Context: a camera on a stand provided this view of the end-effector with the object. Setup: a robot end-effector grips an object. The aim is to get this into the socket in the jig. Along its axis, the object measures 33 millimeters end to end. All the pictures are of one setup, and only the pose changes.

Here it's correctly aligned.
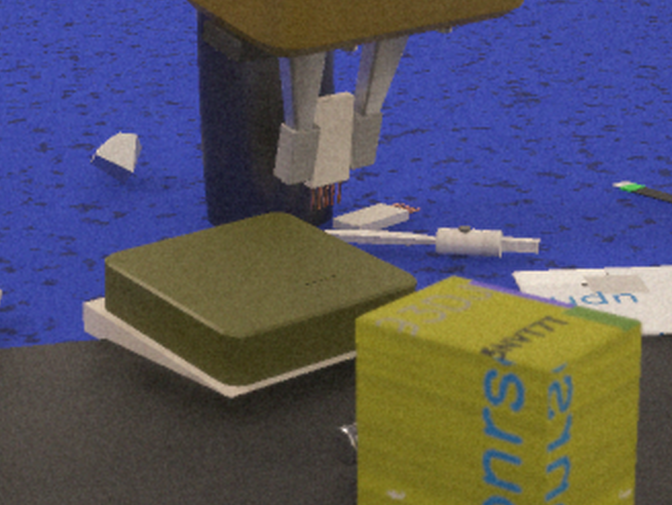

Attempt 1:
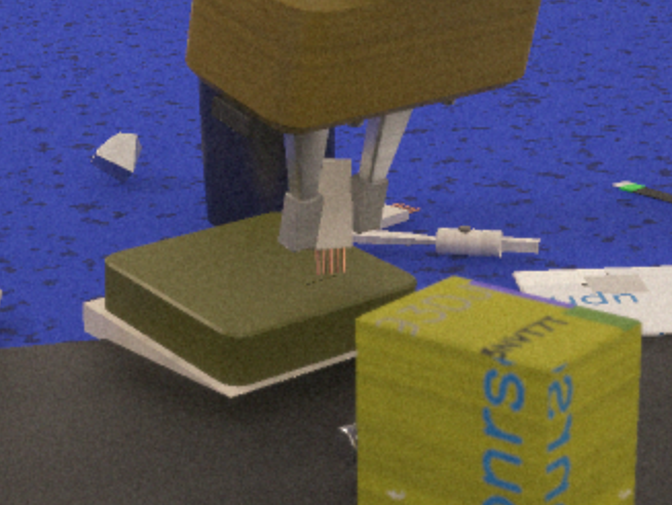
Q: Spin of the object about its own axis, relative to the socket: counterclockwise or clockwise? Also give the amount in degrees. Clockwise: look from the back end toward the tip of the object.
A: 1° counterclockwise
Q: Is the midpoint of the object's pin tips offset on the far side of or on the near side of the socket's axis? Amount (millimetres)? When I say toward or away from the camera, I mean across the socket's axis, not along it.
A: 3 mm to the near side
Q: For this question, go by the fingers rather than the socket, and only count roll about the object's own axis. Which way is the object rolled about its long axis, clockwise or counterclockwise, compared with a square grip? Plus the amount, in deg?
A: 1° counterclockwise
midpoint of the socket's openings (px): (321, 280)

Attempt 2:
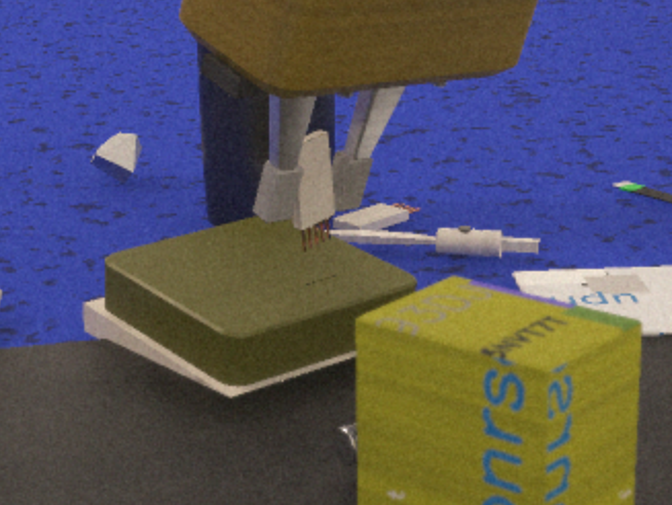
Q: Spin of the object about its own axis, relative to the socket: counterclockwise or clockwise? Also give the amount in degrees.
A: 6° counterclockwise
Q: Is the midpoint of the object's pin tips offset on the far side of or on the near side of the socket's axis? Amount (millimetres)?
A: 2 mm to the near side
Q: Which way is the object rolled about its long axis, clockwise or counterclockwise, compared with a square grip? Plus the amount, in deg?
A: 5° counterclockwise
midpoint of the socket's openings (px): (321, 280)

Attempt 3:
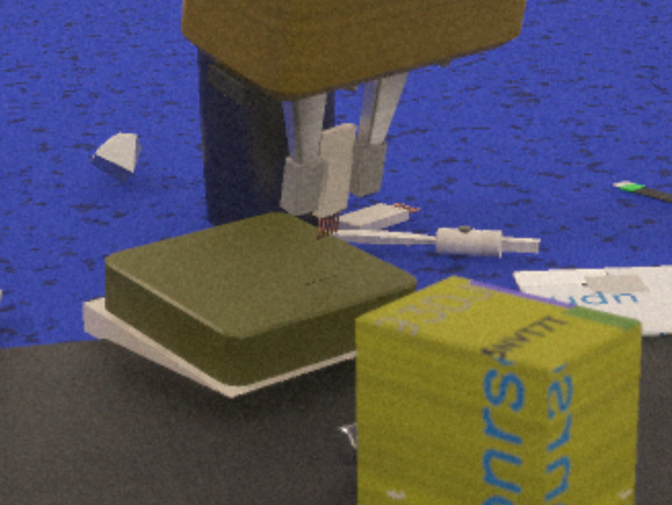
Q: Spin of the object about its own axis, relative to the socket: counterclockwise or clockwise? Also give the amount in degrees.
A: 19° counterclockwise
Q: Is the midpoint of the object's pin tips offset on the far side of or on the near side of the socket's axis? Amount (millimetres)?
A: 7 mm to the far side
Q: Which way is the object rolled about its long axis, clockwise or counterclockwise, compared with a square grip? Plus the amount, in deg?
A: 19° counterclockwise
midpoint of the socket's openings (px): (321, 280)

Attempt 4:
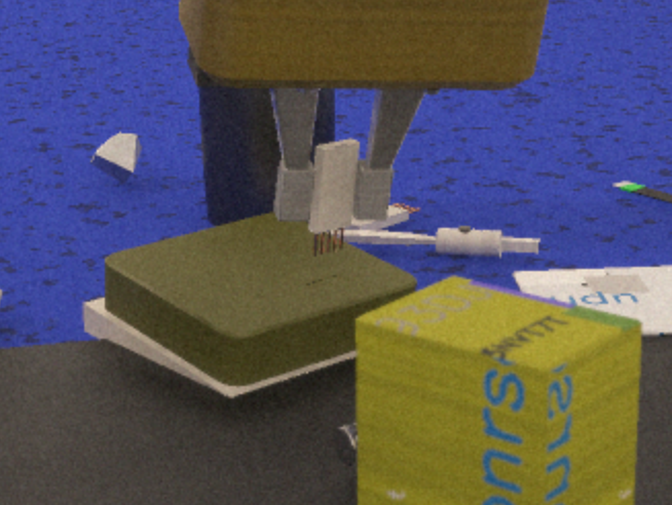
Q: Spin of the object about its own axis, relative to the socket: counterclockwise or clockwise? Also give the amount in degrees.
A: 2° counterclockwise
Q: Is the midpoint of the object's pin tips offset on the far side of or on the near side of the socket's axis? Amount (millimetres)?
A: 5 mm to the near side
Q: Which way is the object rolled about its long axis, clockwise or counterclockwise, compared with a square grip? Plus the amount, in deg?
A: 29° counterclockwise
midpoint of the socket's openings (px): (321, 280)

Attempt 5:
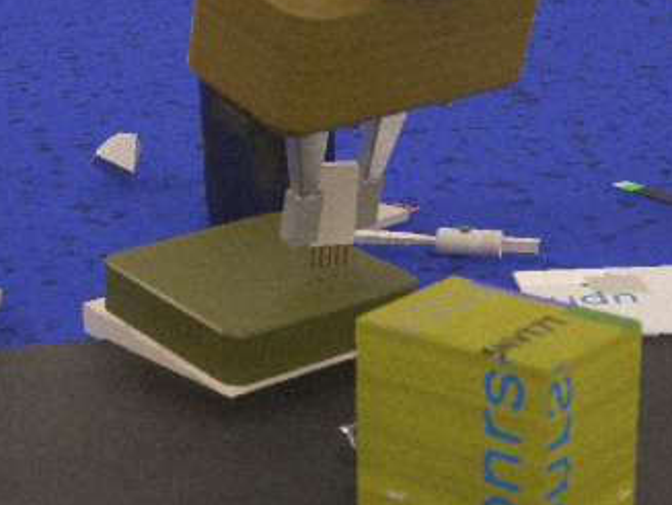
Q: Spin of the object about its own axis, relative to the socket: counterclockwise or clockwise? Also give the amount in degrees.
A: 21° clockwise
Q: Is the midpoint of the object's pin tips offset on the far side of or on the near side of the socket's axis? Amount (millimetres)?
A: 11 mm to the far side
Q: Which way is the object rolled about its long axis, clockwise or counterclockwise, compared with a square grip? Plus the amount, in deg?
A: 21° clockwise
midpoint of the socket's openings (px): (321, 280)

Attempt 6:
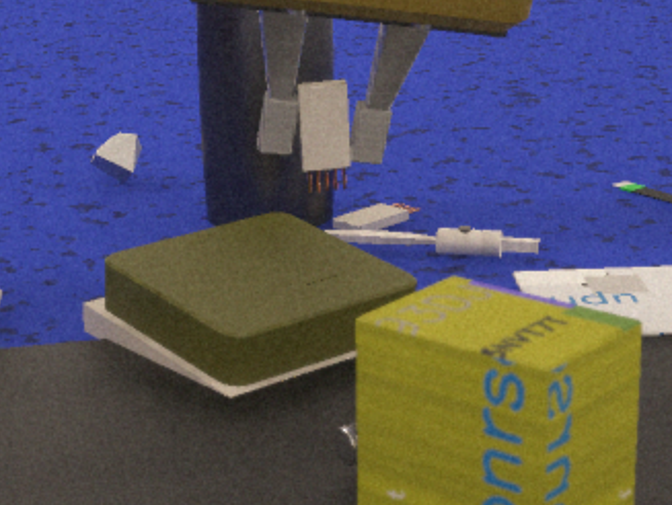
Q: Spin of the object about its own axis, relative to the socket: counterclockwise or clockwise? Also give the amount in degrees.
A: 32° clockwise
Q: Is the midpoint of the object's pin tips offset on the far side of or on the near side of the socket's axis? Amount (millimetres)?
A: 4 mm to the far side
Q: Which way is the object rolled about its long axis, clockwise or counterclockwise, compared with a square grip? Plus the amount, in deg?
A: 1° counterclockwise
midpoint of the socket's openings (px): (321, 280)

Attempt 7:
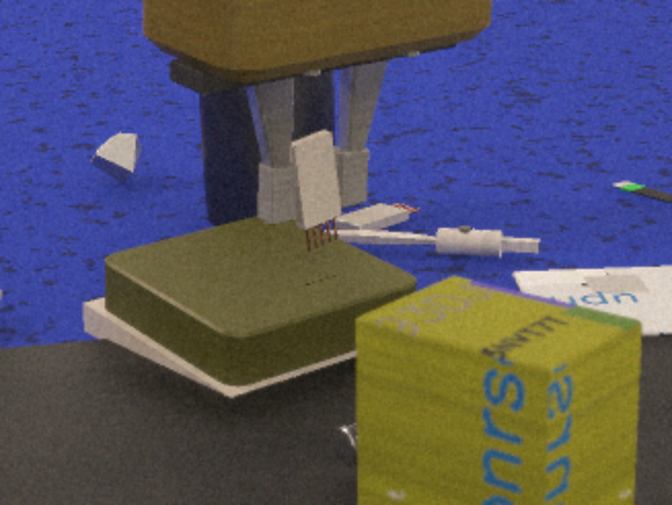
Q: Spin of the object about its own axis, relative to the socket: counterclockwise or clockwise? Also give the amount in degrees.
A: 1° clockwise
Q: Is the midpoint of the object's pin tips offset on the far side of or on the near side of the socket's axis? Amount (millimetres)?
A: 2 mm to the near side
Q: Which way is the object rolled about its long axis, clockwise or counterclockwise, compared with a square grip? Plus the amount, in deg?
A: 1° counterclockwise
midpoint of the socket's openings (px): (321, 280)
